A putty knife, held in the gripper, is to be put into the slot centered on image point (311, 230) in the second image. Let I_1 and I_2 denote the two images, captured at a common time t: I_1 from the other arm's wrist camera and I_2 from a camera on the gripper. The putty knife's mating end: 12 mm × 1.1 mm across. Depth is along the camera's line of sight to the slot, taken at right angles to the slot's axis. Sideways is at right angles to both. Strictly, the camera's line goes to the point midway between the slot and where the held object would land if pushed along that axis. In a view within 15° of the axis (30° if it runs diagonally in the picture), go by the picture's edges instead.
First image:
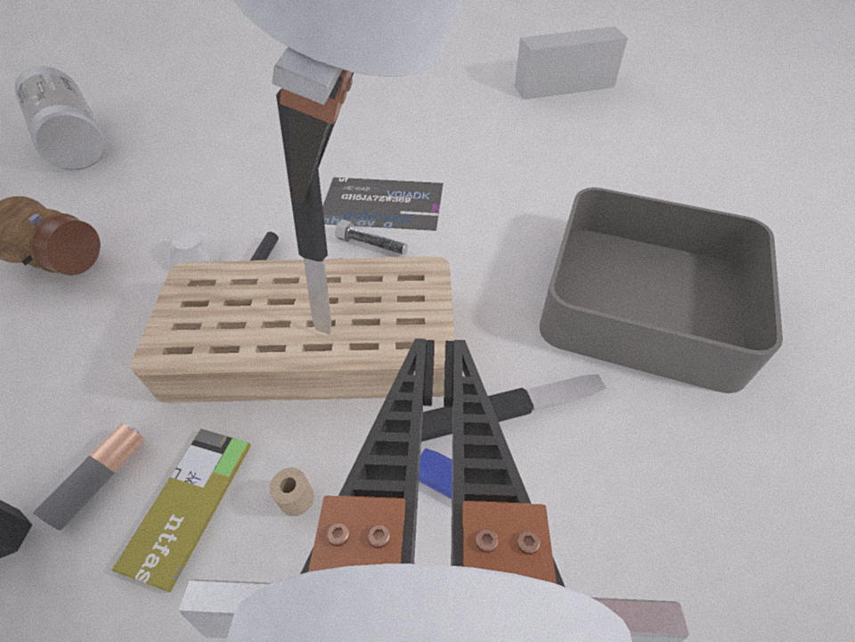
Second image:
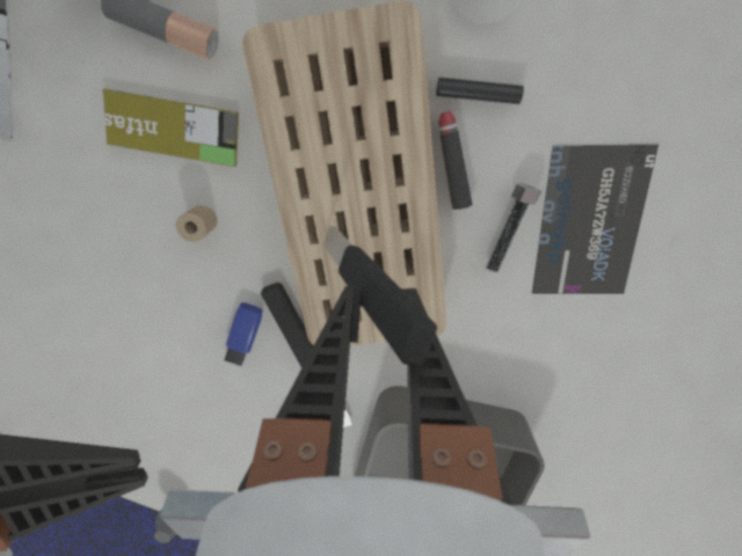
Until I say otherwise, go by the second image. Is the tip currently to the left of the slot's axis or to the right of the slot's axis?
Right

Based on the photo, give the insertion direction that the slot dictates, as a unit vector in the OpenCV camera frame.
[0.04, -0.38, 0.92]

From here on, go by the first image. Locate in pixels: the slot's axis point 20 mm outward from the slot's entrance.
x=309, y=323

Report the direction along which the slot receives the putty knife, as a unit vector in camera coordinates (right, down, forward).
[0.02, 0.62, 0.78]

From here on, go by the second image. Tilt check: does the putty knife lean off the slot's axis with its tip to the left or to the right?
Left

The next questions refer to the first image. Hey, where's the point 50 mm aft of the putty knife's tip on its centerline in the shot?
x=311, y=241

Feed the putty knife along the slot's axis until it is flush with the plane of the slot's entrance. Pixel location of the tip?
x=323, y=334

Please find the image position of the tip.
x=323, y=332

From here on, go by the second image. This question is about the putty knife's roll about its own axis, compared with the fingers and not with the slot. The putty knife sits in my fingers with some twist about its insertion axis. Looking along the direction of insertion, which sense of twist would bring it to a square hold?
Counterclockwise

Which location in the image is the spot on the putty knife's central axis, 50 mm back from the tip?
x=354, y=266

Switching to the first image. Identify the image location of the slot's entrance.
x=317, y=347

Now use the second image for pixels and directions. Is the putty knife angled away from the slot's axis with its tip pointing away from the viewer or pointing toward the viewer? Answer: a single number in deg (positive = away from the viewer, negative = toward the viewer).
11.2

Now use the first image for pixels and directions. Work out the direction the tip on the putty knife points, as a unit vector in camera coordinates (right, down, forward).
[0.00, 0.86, 0.52]

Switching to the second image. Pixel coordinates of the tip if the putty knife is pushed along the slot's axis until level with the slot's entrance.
x=327, y=232

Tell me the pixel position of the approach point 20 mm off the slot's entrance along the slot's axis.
x=304, y=242

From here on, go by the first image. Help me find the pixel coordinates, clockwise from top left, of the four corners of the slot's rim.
x=302, y=344, x=332, y=343, x=331, y=350, x=301, y=351

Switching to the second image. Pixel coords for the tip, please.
x=327, y=234

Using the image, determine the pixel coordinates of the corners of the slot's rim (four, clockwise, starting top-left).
x=304, y=216, x=313, y=215, x=318, y=243, x=310, y=244

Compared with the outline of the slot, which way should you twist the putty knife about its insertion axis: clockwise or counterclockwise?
Twist it counterclockwise.

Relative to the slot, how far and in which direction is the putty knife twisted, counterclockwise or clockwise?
It's twisted 28.9° clockwise.
